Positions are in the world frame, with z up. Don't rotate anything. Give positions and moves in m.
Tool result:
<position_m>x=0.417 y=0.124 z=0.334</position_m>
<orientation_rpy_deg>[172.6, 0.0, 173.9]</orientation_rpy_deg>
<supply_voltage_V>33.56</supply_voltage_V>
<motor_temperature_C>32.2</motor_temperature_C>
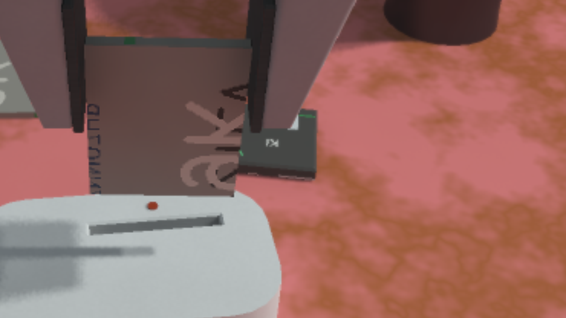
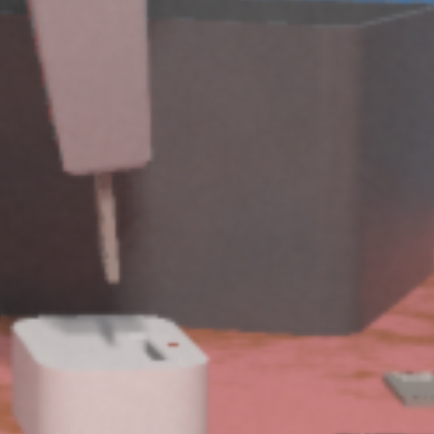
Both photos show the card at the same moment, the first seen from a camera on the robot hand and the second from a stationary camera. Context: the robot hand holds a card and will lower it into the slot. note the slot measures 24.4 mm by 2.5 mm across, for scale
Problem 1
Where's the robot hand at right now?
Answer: x=0.417 y=0.124 z=0.334

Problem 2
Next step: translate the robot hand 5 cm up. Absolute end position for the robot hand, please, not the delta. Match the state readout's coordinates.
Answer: x=0.417 y=0.124 z=0.384
